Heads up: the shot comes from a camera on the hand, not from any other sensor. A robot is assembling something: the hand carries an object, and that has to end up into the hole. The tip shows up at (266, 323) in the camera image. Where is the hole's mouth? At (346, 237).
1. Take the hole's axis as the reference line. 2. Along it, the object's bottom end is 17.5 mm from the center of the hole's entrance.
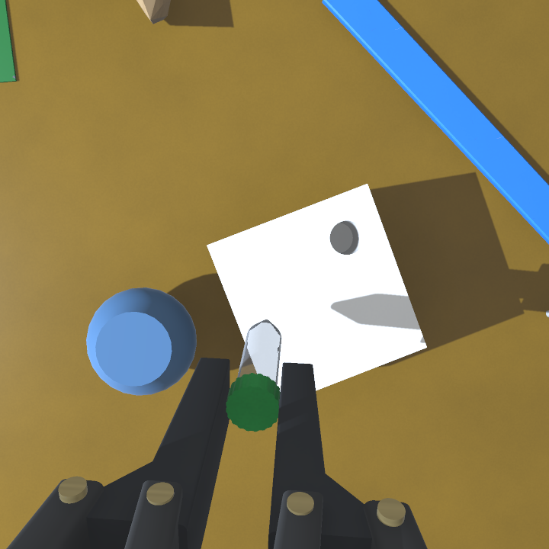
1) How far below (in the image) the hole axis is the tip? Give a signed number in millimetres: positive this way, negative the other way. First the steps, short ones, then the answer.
Tip at (266, 323), hole at (346, 237)
Gap along the axis ≈ 17.5 mm
Pushed straight in, it lands at (265, 315)
Its miss has a component of 77.4 px down in the image
Scale that way ≈ 2.72 px/mm
Offset = 77.4 / 2.72 = 28.5 mm
Final answer: 28.5
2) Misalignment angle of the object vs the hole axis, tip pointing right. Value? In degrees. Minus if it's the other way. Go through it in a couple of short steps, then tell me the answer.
Tip at (266, 323)
30 mm back along its center line: (258, 373)
If it were straight, that would be at (269, 340)
The difference has a component of 10.7 px left
At about 3.61 px/mm, that's 10.7 / 3.61 = 3.0 mm
Its tail end leans asin(3.0 / 30) = 6° that way, so its tip points right
Final answer: 6
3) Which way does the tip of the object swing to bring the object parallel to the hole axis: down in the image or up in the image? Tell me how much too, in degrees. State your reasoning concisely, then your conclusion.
Tip at (266, 323)
30 mm back along its center line: (258, 373)
If it were straight, that would be at (269, 340)
The difference has a component of 33.9 px down in the image
At about 3.56 px/mm, that's 33.9 / 3.56 = 9.5 mm
Its tail end leans asin(9.5 / 30) = 18° that way, so its tip points up in the image
Final answer: 18 degrees down
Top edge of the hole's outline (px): (346, 220)
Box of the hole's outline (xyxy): [329, 220, 363, 254]
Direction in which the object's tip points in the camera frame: [0.06, -0.38, 0.92]
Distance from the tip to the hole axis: 41.3 mm
